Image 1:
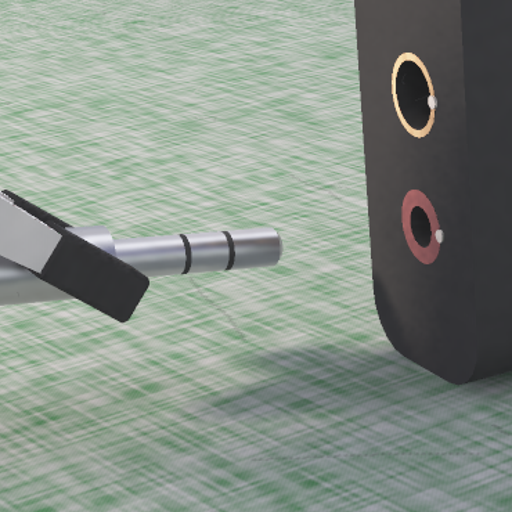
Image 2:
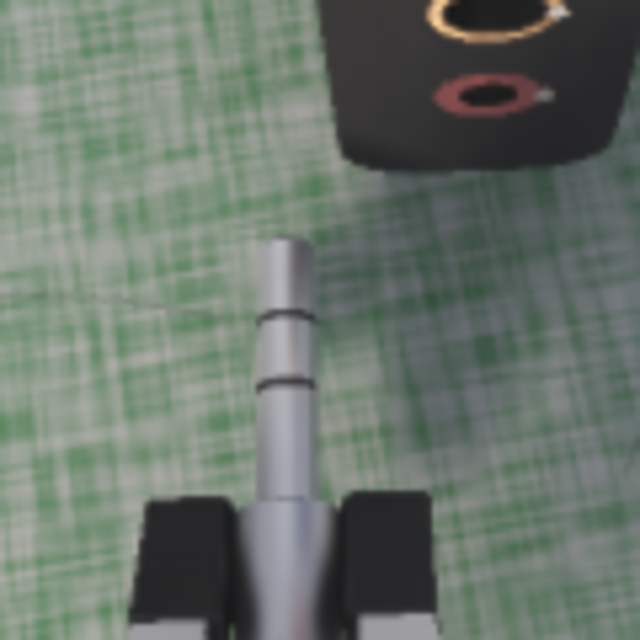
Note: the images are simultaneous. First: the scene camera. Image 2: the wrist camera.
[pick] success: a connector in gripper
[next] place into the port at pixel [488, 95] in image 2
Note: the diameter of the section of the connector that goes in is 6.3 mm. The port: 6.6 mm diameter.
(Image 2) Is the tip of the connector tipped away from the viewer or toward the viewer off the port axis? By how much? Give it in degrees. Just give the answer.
8° away
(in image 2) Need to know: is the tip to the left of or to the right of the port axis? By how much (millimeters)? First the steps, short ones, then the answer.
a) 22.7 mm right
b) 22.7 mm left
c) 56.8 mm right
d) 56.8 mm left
Tip at (286, 243), port at (488, 95)
Gap along the axis ≈ 14.2 mm
Pushed straight in, it lands at (285, 123)
Its miss has a component of 203.8 px to the left
Scale that way ≈ 8.98 px/mm
Offset = 203.8 / 8.98 = 22.7 mm
Final answer: b
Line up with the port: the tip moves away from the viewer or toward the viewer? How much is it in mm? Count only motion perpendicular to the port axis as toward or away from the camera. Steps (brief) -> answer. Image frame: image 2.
Image 2: tip at (286, 243), port at (488, 95)
Image 1: tip at (276, 246), port at (420, 226)
Let g be the gap along the axis, d the offset away from image 2's camera, and s the offset to the right in image 2
s ≈ -22.7 mm
In image 2 it looks 14.9 mm out along the axis: 0.92 g + 0.39 d + 0.03 s = 14.9
In image 1 it looks -2.0 mm across the axis (down is positive): 0.94 d + 0.35 s = -2.0
Solving: g = 14.3 mm, d = 6.3 mm
Final answer: 6.3 mm toward
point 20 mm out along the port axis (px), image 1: (305, 252)
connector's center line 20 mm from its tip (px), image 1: (163, 255)
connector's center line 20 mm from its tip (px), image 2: (287, 419)
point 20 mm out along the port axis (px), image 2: (499, 270)
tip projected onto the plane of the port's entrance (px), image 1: (353, 229)
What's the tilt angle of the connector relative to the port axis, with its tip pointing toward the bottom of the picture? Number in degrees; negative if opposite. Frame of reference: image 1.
7
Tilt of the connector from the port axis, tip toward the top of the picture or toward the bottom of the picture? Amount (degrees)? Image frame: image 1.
7° down
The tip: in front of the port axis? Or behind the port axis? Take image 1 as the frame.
behind
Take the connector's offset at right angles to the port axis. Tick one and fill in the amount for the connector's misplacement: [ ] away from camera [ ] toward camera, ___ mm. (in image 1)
Away from camera, 23.4 mm
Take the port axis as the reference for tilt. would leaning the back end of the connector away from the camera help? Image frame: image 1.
yes
